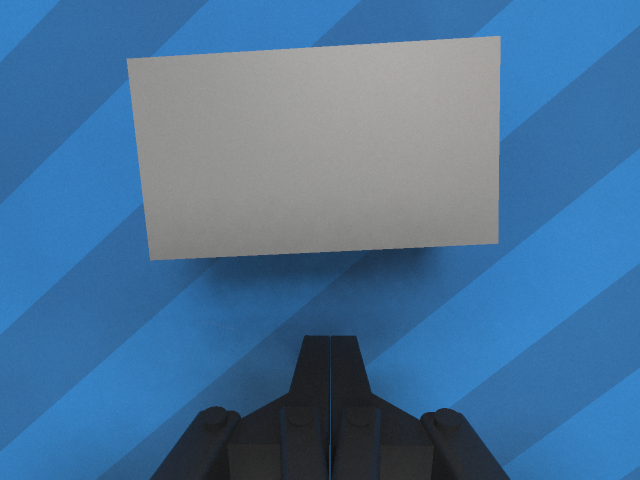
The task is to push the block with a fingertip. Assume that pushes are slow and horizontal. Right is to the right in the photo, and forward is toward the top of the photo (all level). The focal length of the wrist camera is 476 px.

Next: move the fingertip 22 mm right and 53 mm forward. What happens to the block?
It slides, and turns counterclockwise by about 20° (seen from above).
